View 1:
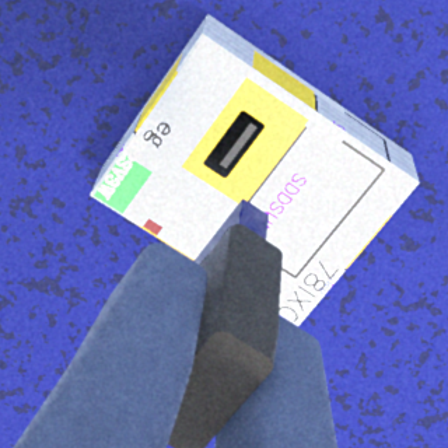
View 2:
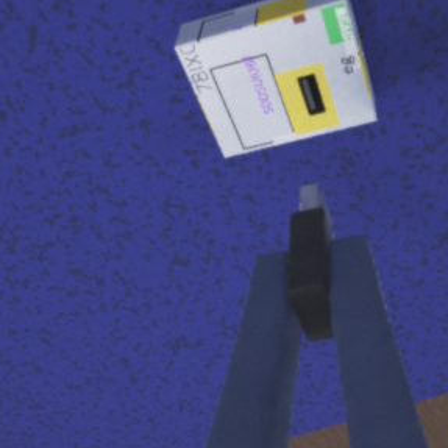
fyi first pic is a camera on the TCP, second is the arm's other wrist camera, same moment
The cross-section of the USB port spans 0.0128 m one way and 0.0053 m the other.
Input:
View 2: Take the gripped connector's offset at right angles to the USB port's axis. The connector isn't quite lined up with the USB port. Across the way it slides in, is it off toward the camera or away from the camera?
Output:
away

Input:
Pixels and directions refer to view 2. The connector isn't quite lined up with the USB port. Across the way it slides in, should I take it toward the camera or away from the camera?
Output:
toward

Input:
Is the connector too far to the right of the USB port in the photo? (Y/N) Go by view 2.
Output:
Y

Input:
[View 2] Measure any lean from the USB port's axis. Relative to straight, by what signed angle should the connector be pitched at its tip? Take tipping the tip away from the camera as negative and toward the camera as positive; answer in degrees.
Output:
+2°
